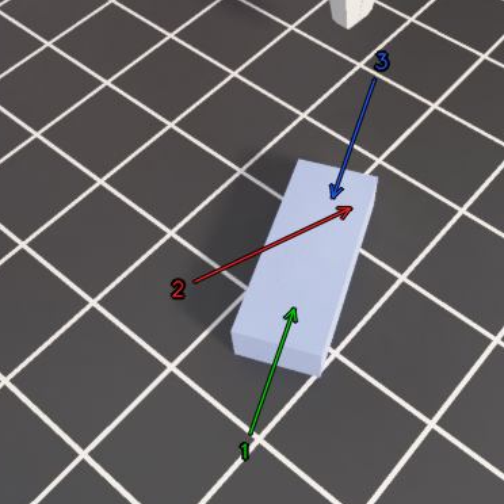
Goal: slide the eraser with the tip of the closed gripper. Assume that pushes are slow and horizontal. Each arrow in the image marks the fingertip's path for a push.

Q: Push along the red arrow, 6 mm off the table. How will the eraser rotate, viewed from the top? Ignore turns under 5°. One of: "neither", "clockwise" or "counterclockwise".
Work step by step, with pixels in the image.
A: The push goes from (194, 281) to (350, 208).
In the image, it goes mostly right.
The center of mass is at (308, 262).
The push's line passes above the center of mass.
Pushing right, above the center of mass, turns it clockwise.
Answer: clockwise
